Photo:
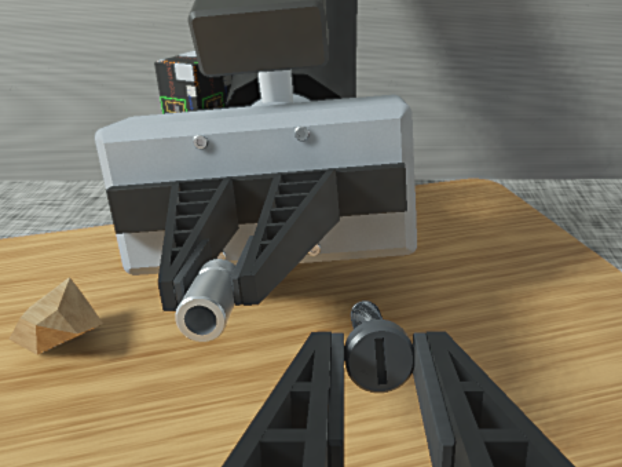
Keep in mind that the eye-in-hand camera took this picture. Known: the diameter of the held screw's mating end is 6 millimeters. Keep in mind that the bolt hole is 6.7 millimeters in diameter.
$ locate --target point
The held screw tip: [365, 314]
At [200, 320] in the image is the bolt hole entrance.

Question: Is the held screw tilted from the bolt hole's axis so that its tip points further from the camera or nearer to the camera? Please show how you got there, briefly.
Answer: Tip at [365, 314]
20 mm back along its center line: [377, 349]
If it were straight, that would be at [368, 364]
The difference has a component of 15.3 px nearer to the camera
At about 5.38 px/mm, that's 15.3 / 5.38 = 2.8 mm
Its tail end leans asin(2.8 / 20) = 8° that way, so its tip points further from the camera
Final answer: Further
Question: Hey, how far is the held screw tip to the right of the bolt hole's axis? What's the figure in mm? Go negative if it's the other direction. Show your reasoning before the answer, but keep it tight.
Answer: Tip at [365, 314], bolt hole at [200, 320]
Gap along the axis ≈ 1.9 mm
Pushed straight in, it lands at [364, 310]
Its miss has a component of 158.4 px to the right
Scale that way ≈ 4.98 px/mm
Offset = 158.4 / 4.98 = 31.8 mm
Final answer: 31.8
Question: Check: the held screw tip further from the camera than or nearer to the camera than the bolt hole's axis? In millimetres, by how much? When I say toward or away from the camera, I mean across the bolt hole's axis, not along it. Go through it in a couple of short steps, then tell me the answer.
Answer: Tip at [365, 314], bolt hole at [200, 320]
Gap along the axis ≈ 1.9 mm
Pushed straight in, it lands at [364, 310]
Its miss has a component of 43.7 px nearer to the camera
Scale that way ≈ 4.51 px/mm
Offset = 43.7 / 4.51 = 9.7 mm
Final answer: 9.7 mm nearer
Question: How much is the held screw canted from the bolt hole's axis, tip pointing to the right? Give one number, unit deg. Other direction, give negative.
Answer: -2
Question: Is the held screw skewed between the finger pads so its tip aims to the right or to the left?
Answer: Left
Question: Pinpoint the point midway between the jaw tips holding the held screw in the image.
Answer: [378, 350]
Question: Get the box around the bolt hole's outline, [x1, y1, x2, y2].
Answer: [184, 305, 216, 335]
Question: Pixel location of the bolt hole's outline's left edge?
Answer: [184, 316]
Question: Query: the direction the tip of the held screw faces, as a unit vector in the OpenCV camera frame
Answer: [-0.05, -0.24, 0.97]
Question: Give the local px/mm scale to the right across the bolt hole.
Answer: 5.0
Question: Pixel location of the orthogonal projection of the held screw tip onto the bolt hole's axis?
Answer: [198, 324]
